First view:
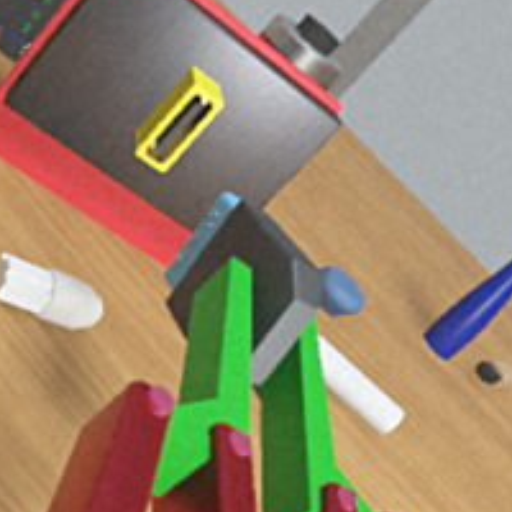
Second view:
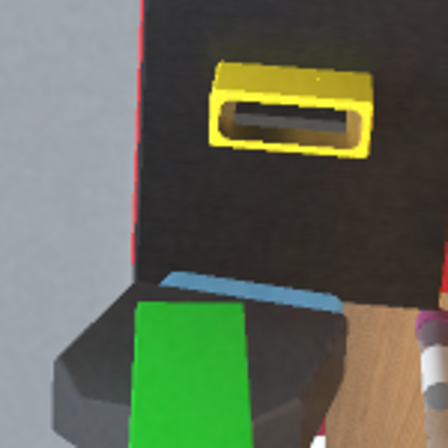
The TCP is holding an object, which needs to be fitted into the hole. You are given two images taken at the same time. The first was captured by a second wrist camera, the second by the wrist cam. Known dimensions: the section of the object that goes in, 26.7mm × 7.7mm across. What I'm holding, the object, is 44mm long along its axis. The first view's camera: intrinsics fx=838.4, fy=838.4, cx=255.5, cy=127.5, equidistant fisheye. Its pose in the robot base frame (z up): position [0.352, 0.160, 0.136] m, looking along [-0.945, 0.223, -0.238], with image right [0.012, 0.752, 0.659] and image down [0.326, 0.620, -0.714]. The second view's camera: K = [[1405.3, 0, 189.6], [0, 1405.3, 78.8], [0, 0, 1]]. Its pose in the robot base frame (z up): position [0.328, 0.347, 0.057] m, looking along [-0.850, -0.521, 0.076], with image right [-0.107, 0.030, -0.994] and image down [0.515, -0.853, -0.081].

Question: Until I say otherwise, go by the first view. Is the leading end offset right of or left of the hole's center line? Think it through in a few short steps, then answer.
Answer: Leading end at (203, 240), hole at (179, 129)
Gap along the axis ≈ 68.1 mm
Pushed straight in, it lands at (185, 122)
Its miss has a component of 7.4 px right
Scale that way ≈ 3.18 px/mm
Offset = 7.4 / 3.18 = 2.3 mm
Answer: Right

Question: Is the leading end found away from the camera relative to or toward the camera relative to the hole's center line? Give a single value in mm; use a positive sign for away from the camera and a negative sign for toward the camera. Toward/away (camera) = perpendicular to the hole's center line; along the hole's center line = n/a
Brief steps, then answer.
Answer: The first view: leading end at (203, 240), hole at (179, 129)
The second view: leading end at (253, 307), hole at (290, 124)
Let g be the gap along the axis, d the offset away from the first view's camera, and s the offset to the right in the first view
s ≈ 2.3 mm
In the first view it looks 27.5 mm out along the axis: 0.43 g + 0.9 d - 0.01 s = 27.5
In the second view it looks 26.9 mm out along the axis: 0.4 g - 0.67 d - 0.63 s = 26.9
Solving: g = 67.8 mm, d = -1.8 mm
Answer: -1.8

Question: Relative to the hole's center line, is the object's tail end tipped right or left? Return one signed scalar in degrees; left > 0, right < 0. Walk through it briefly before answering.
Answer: Leading end at (203, 240)
30 mm back along its center line: (250, 306)
If it were straight, that would be at (215, 316)
The difference has a component of 36.1 px right
At about 4.7 px/mm, that's 36.1 / 4.7 = 7.7 mm
Its tail end leans asin(7.7 / 30) = 15° that way, so its leading end points left
Answer: -15

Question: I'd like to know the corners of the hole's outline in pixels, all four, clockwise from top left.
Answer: (196, 90), (217, 105), (162, 167), (141, 152)

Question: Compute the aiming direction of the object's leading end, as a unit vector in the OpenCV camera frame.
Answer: [-0.38, -0.35, 0.85]

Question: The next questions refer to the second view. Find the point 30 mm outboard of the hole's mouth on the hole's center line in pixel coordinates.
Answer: (283, 194)

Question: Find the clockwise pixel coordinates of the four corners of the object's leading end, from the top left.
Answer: (166, 268), (345, 296), (341, 346), (164, 317)

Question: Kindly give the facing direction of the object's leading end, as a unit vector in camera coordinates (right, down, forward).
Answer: [0.29, -0.19, 0.94]

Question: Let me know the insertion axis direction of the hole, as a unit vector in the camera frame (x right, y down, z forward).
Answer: [0.10, -0.37, 0.93]

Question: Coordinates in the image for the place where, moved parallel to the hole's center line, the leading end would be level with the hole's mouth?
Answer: (274, 122)

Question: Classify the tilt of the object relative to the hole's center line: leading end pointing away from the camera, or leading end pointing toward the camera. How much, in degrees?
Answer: Away, 9°

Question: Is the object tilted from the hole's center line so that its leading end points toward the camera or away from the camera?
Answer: Away
